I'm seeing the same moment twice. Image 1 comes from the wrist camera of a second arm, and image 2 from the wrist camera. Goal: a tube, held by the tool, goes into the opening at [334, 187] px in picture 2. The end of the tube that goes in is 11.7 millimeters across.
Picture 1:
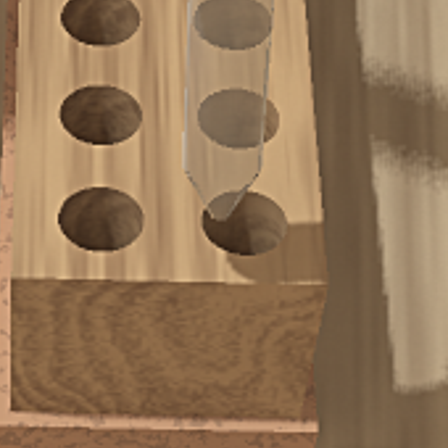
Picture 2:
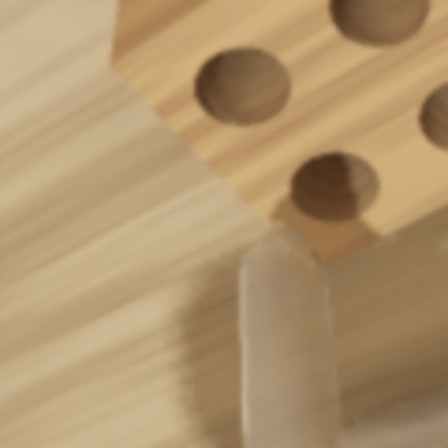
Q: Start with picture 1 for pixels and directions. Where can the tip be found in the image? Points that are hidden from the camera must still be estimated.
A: (219, 213)
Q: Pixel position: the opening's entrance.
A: (244, 222)
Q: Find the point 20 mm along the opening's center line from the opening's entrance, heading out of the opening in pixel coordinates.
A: (258, 133)
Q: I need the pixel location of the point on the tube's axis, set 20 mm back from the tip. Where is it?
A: (224, 114)
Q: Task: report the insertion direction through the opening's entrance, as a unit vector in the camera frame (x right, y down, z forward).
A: [-0.03, 0.54, 0.84]
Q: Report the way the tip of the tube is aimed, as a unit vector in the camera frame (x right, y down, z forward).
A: [0.02, 0.58, 0.82]
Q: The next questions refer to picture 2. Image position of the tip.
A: (280, 228)
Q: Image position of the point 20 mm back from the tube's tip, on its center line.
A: (285, 320)
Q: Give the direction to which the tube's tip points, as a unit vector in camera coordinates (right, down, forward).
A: [-0.01, -0.75, 0.67]
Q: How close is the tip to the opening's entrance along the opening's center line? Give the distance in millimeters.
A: 9 mm
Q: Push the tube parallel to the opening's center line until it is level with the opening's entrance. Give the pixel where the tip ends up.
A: (278, 187)
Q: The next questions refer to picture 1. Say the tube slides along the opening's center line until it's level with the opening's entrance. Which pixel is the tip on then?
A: (214, 254)
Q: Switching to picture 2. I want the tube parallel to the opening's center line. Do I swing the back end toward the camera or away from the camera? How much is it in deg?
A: Away, 4°
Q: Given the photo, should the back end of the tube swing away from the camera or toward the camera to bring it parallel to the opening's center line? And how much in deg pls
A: Away, 4°
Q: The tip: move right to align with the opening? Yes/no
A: Yes
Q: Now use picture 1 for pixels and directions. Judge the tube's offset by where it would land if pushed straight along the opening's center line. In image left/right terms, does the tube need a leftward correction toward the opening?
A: No
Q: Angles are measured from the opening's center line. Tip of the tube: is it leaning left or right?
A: Right.
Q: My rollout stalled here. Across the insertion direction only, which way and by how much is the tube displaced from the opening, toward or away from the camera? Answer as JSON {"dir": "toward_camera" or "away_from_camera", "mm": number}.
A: {"dir": "toward_camera", "mm": 7}
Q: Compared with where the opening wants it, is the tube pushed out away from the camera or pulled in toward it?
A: Pulled in
